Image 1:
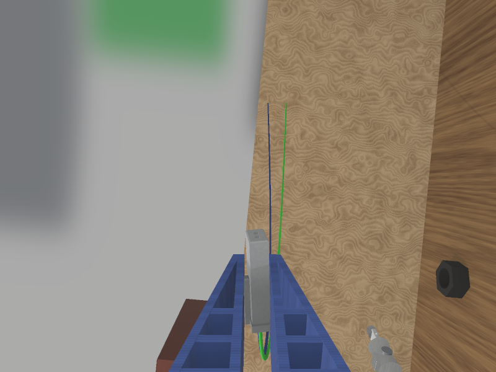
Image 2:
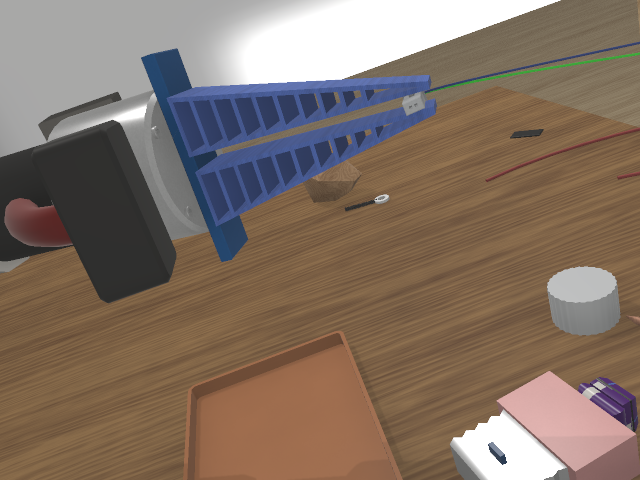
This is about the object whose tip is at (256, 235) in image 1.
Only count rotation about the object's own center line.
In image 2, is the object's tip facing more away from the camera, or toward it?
Toward

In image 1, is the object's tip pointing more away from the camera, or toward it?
Toward

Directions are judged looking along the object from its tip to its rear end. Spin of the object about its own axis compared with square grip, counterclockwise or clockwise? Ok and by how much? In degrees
8 degrees counterclockwise
